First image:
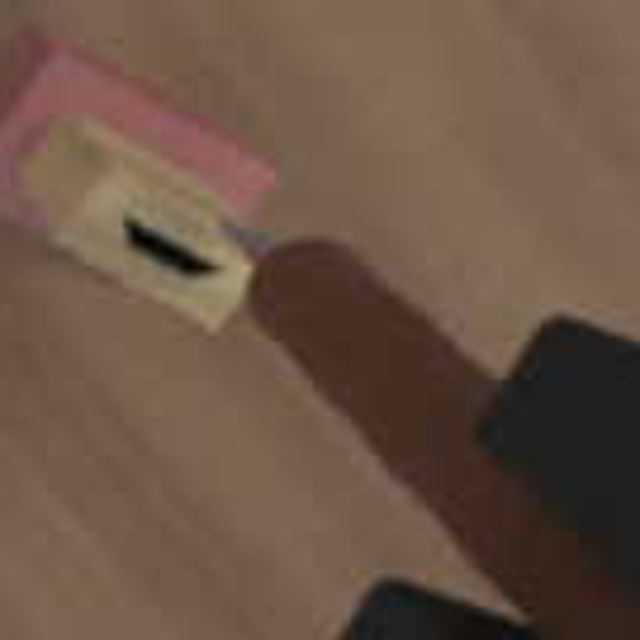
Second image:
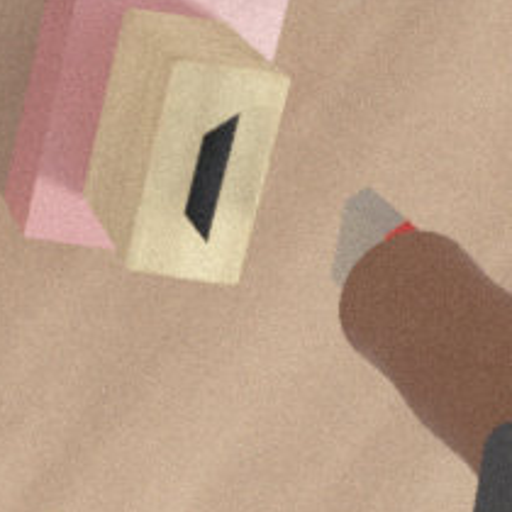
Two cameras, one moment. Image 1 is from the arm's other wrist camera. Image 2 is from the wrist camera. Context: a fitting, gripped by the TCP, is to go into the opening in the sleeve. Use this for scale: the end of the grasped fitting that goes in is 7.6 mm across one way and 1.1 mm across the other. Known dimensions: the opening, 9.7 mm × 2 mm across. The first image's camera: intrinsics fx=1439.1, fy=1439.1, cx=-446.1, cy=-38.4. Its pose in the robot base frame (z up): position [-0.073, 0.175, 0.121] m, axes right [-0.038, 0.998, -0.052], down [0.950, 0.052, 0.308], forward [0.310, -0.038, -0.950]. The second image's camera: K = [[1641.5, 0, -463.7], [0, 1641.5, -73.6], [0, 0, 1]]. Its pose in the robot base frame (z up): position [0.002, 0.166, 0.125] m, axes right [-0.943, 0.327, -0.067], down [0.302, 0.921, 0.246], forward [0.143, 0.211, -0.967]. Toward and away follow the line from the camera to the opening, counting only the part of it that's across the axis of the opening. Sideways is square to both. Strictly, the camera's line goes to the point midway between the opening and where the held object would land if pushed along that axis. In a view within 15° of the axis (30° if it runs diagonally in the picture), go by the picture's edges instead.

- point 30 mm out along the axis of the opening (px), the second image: [408, 415]
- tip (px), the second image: [346, 239]
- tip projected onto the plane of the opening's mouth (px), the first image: [215, 191]
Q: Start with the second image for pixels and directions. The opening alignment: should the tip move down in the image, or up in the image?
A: up
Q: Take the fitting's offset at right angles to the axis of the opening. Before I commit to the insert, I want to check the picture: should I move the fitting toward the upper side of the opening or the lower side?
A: Move it toward the upper side in the picture.
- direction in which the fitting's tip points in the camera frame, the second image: [0.01, -0.27, 0.96]
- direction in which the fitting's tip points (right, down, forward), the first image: [0.01, -0.27, 0.96]
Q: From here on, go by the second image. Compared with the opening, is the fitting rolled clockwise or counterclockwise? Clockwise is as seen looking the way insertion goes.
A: counterclockwise
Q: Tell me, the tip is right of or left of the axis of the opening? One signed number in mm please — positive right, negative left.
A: 6
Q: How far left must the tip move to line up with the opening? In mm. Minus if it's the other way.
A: 6
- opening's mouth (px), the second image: [208, 176]
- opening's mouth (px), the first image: [166, 252]
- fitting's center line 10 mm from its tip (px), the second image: [428, 318]
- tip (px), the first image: [256, 240]
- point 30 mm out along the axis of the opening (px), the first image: [349, 512]
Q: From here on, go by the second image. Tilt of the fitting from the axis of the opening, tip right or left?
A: left
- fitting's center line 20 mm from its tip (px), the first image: [414, 396]
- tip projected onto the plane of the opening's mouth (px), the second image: [300, 190]
